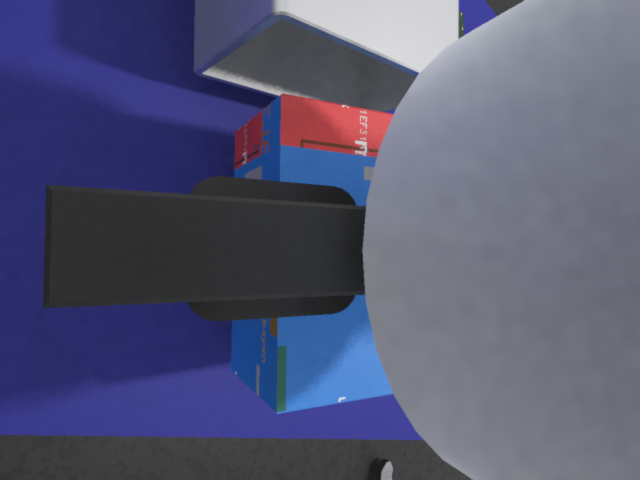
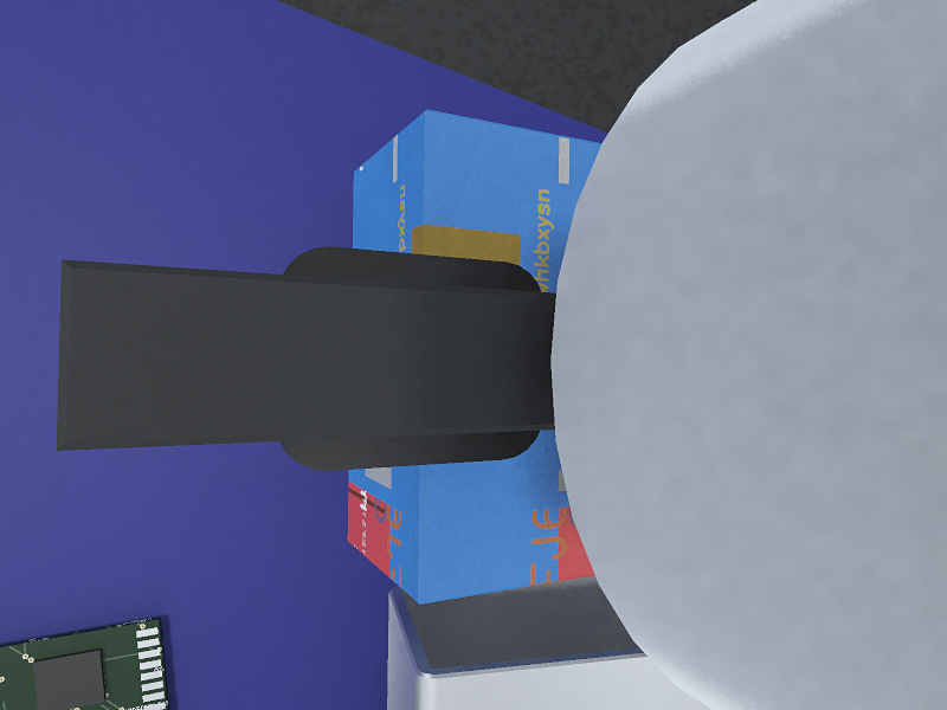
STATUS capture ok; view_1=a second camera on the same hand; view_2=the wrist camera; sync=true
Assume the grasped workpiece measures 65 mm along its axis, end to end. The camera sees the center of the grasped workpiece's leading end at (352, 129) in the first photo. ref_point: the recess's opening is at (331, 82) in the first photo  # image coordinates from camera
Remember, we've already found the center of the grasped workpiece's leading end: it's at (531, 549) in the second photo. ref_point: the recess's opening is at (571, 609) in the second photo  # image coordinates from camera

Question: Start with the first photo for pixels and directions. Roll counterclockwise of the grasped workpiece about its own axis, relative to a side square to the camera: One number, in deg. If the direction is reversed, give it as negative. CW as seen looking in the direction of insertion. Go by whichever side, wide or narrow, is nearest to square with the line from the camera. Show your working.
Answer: Across its leading end, its midline runs from (256, 114) to (430, 142)
Square to the camera, that would run from (253, 130) to (454, 129)
So it's rolled about 31° clockwise
So: -31
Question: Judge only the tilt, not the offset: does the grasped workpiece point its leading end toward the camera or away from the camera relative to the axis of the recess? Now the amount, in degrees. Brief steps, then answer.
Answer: Leading end at (352, 129)
50 mm back along its center line: (350, 319)
If it were straight, that would be at (350, 319)
The difference has a component of 0.0 px away from the camera
At about 0.62 px/mm, that's 0.0 / 0.62 = 0.0 mm
Its back end leans asin(0.0 / 50) = 0° that way
So: 0°
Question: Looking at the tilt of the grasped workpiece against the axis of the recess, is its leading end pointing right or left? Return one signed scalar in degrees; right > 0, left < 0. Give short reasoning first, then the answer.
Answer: Leading end at (352, 129)
50 mm back along its center line: (350, 319)
If it were straight, that would be at (350, 319)
The difference has a component of 0.1 px left
At about 3.83 px/mm, that's 0.1 / 3.83 = 0.0 mm
Its back end leans asin(0.0 / 50) = 0° that way
So: 0
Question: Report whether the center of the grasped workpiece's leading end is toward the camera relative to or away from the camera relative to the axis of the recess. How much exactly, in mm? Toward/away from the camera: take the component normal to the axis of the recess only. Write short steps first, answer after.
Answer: The first photo: leading end at (352, 129), recess at (331, 82)
The second photo: leading end at (531, 549), recess at (571, 609)
Let g be the gap along the axis, d the offset away from the first photo's camera, and s the offset to the right in the first photo
s ≈ 5.6 mm
In the first photo it looks 11.7 mm out along the axis: 0.93 g + 0.36 d - 0.01 s = 11.7
In the second photo it looks -6.9 mm across the axis (right is positive): -0.9 d - 0.43 s = -6.9
Solving: g = 10.7 mm, d = 5.0 mm
So: away, 5.0 mm
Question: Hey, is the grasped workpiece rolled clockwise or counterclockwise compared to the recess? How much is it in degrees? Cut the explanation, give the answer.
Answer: counterclockwise, 13°
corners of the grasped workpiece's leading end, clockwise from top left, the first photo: (237, 130), (282, 93), (472, 129), (396, 152)
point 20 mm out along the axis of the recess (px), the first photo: (330, 161)
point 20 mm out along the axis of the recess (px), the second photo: (572, 491)
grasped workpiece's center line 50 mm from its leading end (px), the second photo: (534, 253)
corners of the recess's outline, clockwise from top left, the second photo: (400, 588), (665, 569), (774, 634), (431, 669)
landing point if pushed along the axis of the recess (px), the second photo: (530, 613)
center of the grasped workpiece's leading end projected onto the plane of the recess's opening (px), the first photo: (353, 89)
